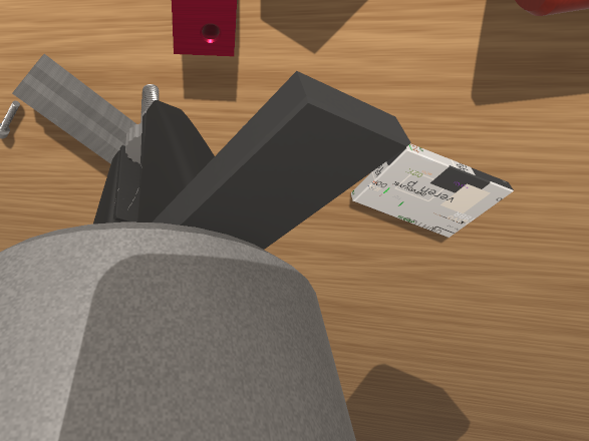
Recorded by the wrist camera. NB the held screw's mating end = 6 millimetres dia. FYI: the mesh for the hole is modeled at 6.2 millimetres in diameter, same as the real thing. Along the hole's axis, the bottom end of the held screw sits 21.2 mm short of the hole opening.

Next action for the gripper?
Swing the held screw's tail end 11° to the left and 4° nearer to the camera, pivoting on its leading end. Shift the held screw 16 mm to the right and 16 mm nearer to the camera. Then push it straight in.
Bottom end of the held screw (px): x=150, y=90
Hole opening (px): x=210, y=33
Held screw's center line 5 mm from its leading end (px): x=150, y=99
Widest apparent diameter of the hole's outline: 17 px
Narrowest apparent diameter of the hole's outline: 15 px
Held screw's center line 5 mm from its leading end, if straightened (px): x=147, y=98
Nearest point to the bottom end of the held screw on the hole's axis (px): x=205, y=63
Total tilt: 11°
